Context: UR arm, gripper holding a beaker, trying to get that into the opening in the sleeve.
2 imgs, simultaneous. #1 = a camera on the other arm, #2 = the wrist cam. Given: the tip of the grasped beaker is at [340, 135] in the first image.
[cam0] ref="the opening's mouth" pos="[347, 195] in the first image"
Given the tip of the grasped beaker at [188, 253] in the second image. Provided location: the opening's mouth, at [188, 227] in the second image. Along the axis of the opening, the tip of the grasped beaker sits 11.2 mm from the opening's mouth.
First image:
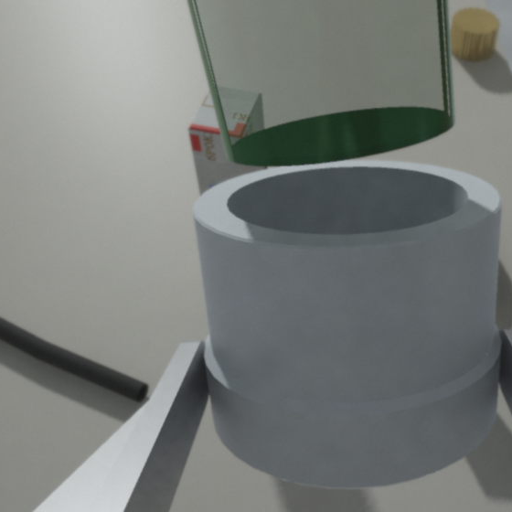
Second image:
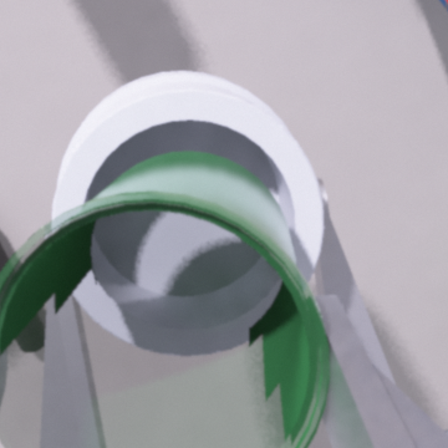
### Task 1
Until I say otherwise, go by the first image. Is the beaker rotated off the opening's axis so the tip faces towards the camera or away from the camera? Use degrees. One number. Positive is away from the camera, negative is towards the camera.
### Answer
-0.8
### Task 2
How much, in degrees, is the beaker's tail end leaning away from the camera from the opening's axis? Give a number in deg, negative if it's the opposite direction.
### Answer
0.8
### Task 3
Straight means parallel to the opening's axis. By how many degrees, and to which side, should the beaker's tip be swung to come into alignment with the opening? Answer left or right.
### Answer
6.6 degrees, left
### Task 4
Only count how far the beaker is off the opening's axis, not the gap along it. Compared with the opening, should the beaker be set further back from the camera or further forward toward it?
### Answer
Further back
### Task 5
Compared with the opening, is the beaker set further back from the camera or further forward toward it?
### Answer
Further forward
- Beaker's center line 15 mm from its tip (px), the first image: [326, 42]
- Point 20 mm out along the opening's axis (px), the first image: [343, 79]
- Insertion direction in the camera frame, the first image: [0.02, 0.90, 0.44]
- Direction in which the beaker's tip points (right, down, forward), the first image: [0.14, 0.89, 0.43]
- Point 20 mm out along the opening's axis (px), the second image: [193, 249]
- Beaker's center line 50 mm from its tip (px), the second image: [162, 334]
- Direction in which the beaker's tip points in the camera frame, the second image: [0.08, -0.24, 0.97]
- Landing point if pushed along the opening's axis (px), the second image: [186, 240]
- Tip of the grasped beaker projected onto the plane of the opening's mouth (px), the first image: [343, 199]
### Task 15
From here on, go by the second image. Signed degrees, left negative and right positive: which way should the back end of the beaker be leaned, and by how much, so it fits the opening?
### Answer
+6.7°
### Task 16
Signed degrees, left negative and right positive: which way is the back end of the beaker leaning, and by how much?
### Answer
-6.7°
